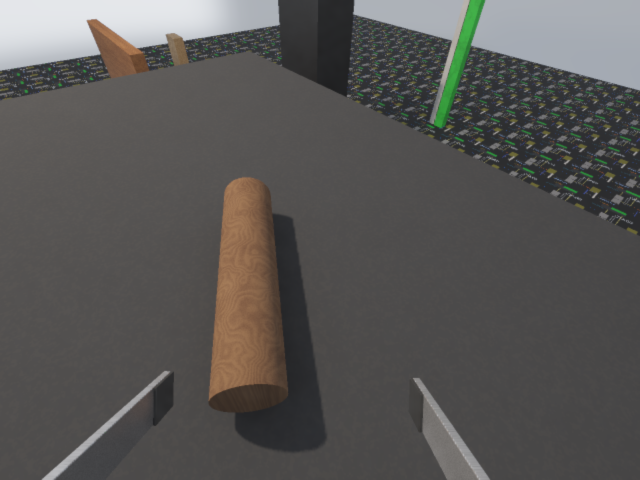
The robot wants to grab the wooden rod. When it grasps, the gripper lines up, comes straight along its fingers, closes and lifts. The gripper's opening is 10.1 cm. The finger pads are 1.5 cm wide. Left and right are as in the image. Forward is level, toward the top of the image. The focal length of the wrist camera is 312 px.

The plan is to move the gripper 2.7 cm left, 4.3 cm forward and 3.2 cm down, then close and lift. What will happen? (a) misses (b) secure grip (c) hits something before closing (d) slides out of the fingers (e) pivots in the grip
b

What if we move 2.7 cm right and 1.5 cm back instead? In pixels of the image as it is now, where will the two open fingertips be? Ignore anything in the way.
[229, 427] and [482, 434]

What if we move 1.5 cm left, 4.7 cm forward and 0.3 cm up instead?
[172, 291] and [364, 296]

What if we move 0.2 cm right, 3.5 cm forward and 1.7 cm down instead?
[208, 332] and [393, 337]

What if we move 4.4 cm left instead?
[69, 387] and [306, 393]

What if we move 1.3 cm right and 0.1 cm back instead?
[202, 391] and [438, 397]

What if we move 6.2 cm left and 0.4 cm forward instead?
[32, 377] and [264, 383]

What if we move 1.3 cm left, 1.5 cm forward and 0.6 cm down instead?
[160, 359] and [371, 364]
